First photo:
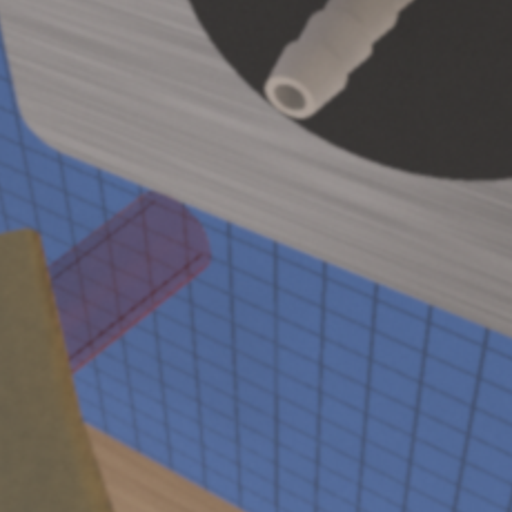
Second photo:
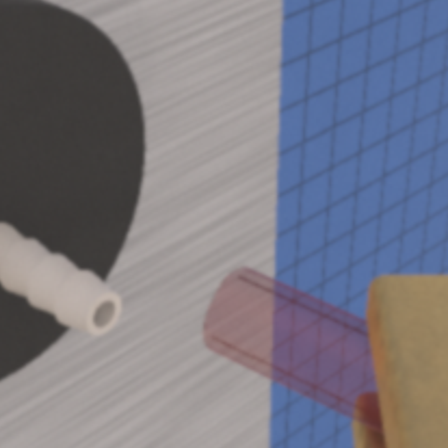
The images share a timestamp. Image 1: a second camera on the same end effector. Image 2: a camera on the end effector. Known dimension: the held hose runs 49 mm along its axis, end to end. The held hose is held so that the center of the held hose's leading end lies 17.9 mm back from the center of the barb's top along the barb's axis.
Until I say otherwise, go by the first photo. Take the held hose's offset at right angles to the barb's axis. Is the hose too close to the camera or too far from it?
Too far

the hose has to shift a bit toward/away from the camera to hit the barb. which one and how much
toward, 9 mm

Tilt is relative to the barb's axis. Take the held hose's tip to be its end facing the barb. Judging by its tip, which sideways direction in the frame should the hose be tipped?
Left

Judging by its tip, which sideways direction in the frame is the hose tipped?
Right

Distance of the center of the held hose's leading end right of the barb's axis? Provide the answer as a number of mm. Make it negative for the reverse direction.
0

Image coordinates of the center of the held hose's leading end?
x=175, y=230

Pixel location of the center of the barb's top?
x=289, y=97

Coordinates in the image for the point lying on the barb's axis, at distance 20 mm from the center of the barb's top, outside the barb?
x=194, y=214

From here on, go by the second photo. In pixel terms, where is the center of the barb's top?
x=104, y=314

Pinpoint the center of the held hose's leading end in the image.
x=226, y=307

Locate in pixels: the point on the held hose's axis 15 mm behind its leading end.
x=333, y=357

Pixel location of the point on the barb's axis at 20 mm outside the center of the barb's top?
x=215, y=379

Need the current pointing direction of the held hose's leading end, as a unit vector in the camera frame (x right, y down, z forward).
[-0.82, -0.38, 0.43]

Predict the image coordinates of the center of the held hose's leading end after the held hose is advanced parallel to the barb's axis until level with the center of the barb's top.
x=126, y=252

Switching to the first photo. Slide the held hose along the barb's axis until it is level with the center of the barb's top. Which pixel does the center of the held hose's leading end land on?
x=257, y=129
